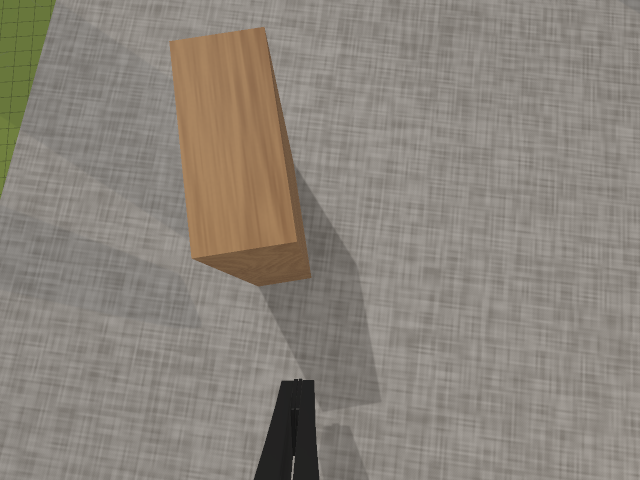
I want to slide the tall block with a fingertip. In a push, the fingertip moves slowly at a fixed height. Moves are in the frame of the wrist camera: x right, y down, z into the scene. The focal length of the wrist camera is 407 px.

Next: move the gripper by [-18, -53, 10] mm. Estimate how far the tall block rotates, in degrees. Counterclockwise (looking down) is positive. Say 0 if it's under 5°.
-12

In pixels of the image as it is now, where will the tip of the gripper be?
[252, 246]

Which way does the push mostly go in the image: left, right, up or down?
up

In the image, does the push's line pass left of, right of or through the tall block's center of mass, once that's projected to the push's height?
Left of it

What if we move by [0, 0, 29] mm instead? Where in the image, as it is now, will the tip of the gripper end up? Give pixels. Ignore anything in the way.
[303, 373]

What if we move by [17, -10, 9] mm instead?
[346, 364]

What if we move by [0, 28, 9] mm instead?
[300, 467]

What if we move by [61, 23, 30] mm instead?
[448, 428]
